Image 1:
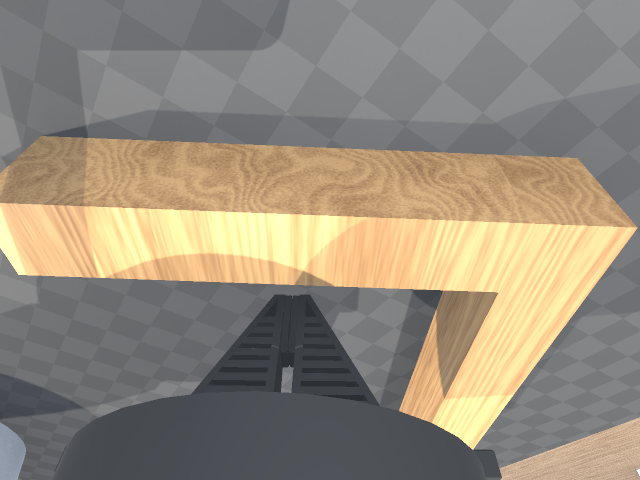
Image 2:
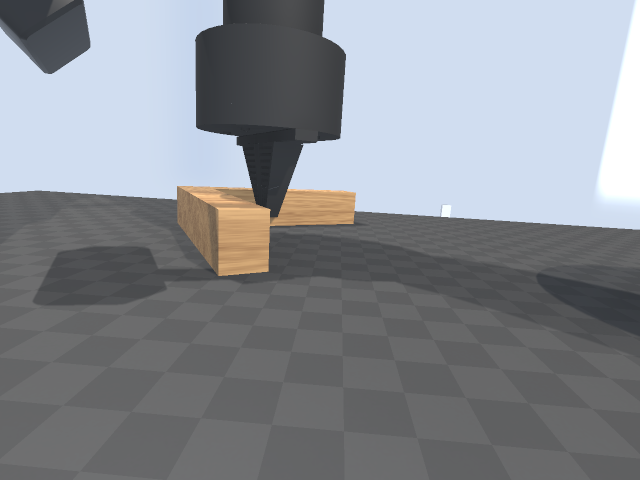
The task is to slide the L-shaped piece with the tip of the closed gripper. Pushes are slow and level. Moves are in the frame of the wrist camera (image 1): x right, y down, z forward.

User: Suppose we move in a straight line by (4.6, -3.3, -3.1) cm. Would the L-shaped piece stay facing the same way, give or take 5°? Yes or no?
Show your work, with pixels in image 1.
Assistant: The push goes from (293, 303) to (492, 175).
In image 1, it goes mostly right.
The center of mass is at (395, 303). Projected to the push's height, it's at (396, 307).
The push's line passes above the center of mass.
Pushing right, above the center of mass, turns it clockwise.
Answer: No

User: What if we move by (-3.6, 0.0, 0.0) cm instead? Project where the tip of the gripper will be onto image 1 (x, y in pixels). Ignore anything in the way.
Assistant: (174, 303)
